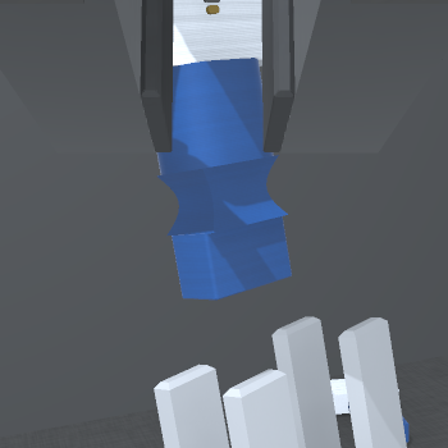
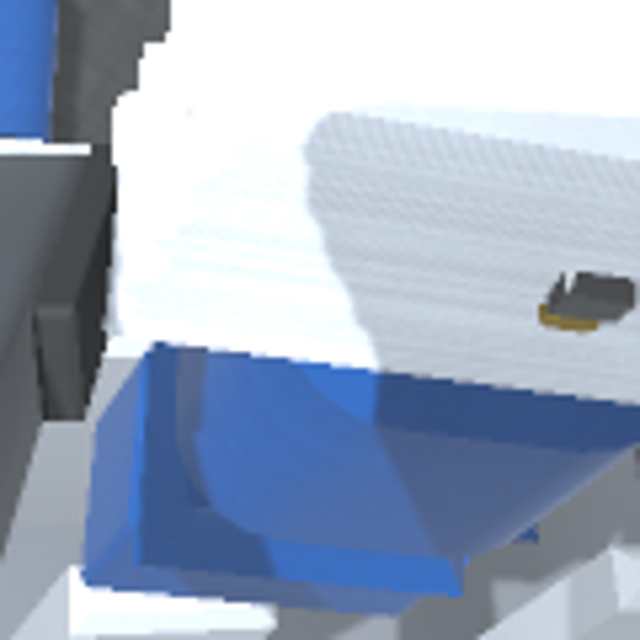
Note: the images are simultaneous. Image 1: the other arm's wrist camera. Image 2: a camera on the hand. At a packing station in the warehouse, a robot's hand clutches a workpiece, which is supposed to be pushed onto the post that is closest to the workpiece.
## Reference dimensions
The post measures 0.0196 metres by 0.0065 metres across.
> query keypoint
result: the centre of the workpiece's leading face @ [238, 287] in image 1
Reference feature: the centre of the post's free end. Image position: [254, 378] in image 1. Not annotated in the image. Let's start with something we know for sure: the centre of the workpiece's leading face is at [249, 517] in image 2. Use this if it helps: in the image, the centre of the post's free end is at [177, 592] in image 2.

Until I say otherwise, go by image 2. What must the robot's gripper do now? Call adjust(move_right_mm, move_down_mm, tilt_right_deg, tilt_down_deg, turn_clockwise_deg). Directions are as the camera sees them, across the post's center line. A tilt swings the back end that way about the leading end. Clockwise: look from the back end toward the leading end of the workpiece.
adjust(0.1, 0.0, 0, 0, -8)
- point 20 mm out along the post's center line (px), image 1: [241, 306]
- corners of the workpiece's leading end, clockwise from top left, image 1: [181, 298], [257, 275], [293, 275], [216, 300]
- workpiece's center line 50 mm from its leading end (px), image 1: [206, 99]
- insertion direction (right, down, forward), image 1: [0.17, 0.98, 0.11]
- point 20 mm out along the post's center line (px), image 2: [233, 534]
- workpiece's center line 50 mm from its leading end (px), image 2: [449, 311]
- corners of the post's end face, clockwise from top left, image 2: [90, 578], [261, 572], [263, 606], [91, 614]
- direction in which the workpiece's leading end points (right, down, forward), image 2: [-0.37, 0.49, 0.79]
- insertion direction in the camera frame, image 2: [-0.36, 0.49, 0.79]
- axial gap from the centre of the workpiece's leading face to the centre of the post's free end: 25.4 mm
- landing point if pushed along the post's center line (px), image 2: [176, 592]
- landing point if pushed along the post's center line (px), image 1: [253, 379]
